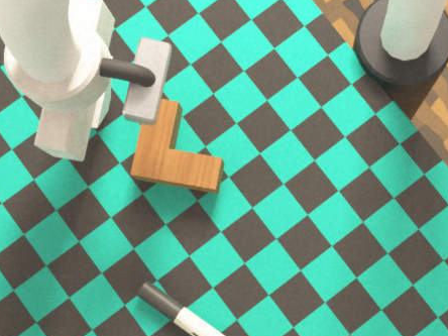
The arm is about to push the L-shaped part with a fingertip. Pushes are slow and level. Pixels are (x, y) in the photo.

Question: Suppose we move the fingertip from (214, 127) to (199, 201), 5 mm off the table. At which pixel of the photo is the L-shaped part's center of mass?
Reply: (172, 153)

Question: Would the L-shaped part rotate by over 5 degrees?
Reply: Yes
